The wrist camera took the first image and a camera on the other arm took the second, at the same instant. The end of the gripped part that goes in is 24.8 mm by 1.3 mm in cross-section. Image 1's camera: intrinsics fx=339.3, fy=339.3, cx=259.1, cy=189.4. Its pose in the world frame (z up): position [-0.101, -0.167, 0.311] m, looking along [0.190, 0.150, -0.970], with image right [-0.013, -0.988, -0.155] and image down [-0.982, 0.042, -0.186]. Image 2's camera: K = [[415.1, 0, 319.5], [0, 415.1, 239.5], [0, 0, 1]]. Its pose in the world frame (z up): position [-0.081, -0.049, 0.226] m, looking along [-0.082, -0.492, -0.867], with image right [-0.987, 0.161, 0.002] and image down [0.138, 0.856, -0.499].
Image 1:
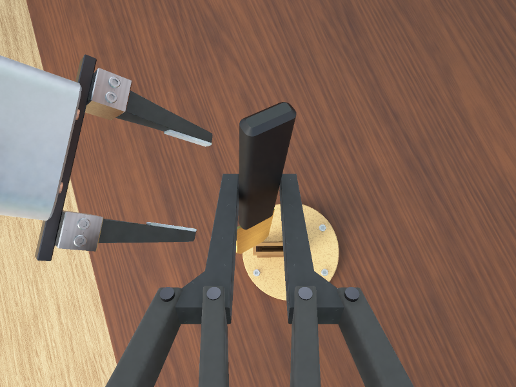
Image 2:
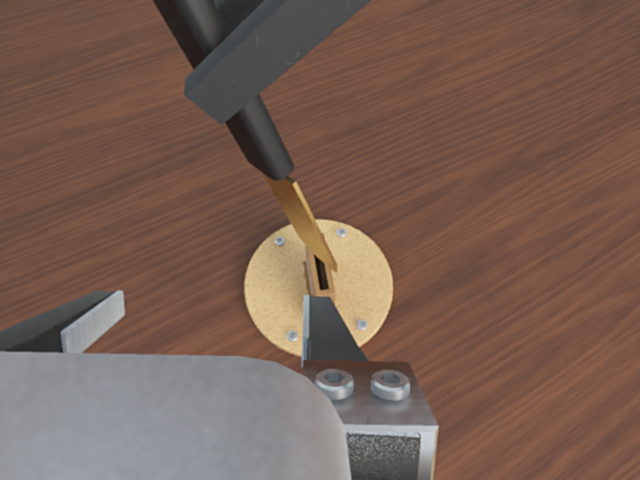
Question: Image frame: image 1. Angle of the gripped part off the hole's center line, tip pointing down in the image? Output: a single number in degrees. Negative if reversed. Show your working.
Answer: Tip at (252, 247)
50 mm back along its center line: (255, 219)
If it were straight, that would be at (236, 245)
The difference has a component of 25.8 px up in the image
At about 1.79 px/mm, that's 25.8 / 1.79 = 14.4 mm
Its back end leans asin(14.4 / 50) = 17° that way, so its tip points down in the image
Final answer: 17
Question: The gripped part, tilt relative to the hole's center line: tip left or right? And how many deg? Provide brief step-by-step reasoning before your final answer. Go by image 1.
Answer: Tip at (252, 247)
50 mm back along its center line: (255, 219)
If it were straight, that would be at (236, 245)
The difference has a component of 18.0 px right
At about 1.74 px/mm, that's 18.0 / 1.74 = 10.3 mm
Its back end leans asin(10.3 / 50) = 12° that way, so its tip points left
Final answer: left, 12°
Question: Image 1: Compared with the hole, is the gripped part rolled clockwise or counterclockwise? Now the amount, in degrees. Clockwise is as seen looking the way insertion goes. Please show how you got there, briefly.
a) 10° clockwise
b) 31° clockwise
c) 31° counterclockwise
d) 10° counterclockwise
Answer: Across its tip, its midline runs from (240, 253) to (262, 241)
Matched to the hole, that would run from (239, 246) to (264, 247)
So it's rolled about 31° counterclockwise
Final answer: c
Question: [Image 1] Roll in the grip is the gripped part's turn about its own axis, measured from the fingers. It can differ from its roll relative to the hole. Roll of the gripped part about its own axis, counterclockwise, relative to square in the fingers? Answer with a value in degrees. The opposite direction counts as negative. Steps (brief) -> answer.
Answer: Across its tip, its midline runs from (240, 253) to (262, 241)
Square in the fingers, that would run from (239, 246) to (264, 247)
So it's rolled about 31° counterclockwise
Final answer: 31
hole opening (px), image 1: (274, 248)
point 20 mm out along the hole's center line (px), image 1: (270, 248)
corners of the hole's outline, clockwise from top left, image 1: (256, 246), (292, 245), (292, 251), (256, 251)
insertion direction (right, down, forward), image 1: [0.15, 0.19, 0.97]
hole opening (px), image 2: (319, 263)
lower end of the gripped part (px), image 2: (323, 260)
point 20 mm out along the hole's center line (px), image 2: (319, 242)
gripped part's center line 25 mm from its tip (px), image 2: (301, 221)
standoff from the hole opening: 26.8 mm
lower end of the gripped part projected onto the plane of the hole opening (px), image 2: (322, 287)
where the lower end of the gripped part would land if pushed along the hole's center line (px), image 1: (258, 247)
